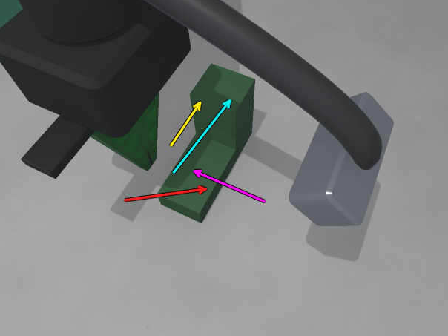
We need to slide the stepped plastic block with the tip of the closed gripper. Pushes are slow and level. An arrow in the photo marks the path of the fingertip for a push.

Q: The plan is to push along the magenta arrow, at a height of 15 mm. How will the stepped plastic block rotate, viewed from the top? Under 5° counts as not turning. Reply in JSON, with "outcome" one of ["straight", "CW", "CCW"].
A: {"outcome": "CW"}
